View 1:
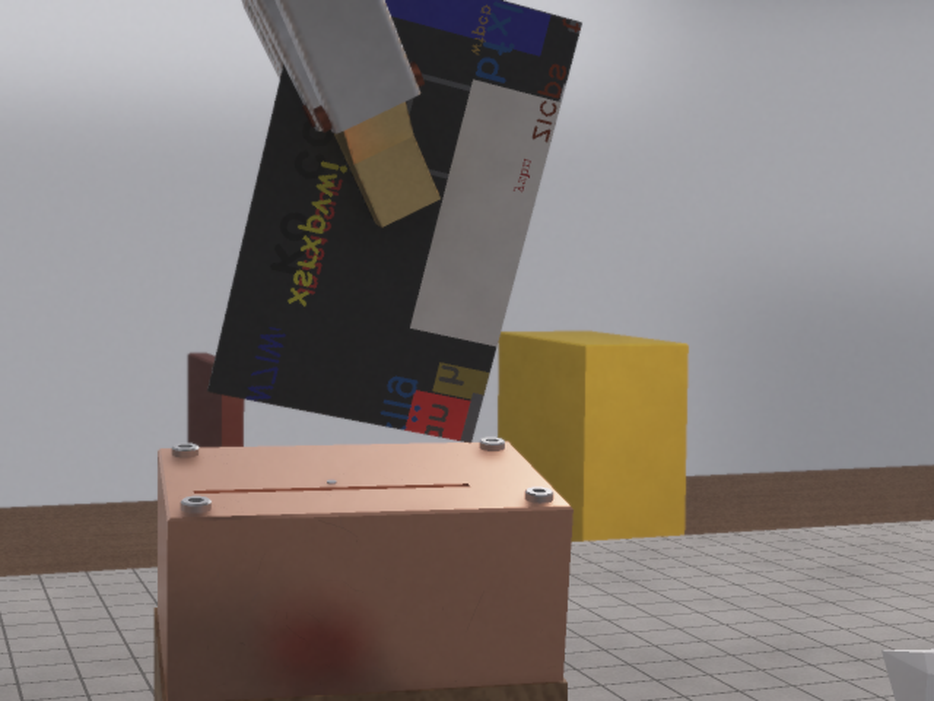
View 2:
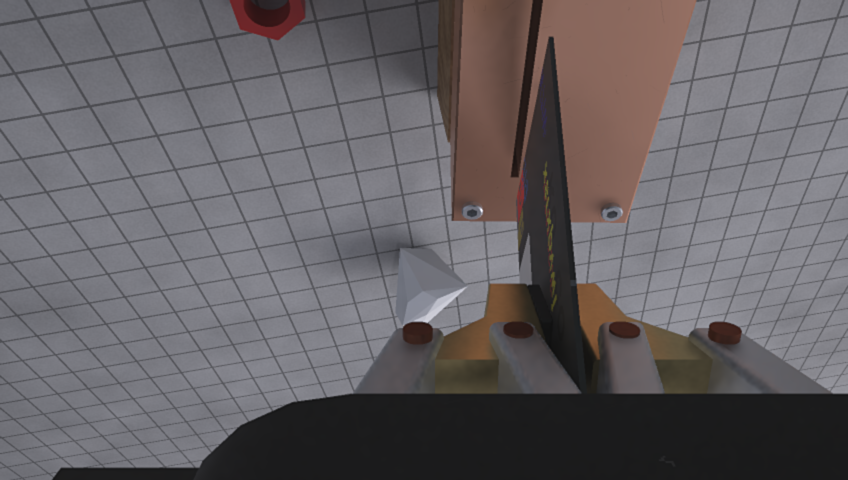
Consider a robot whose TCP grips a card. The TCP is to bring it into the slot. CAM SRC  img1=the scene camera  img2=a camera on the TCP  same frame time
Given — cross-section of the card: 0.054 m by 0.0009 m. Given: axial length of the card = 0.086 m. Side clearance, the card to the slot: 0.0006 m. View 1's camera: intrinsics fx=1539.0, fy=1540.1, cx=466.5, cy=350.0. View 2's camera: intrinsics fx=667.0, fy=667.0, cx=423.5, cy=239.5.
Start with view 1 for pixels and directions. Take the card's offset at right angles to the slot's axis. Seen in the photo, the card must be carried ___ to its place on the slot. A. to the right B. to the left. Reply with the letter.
B
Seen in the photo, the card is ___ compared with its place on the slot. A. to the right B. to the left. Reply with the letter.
A
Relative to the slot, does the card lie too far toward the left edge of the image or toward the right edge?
It lies too far toward the right edge.
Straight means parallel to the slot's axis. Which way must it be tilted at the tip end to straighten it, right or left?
right
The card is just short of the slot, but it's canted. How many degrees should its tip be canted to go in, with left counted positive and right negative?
-12°
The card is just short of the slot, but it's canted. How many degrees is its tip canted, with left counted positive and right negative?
+12°
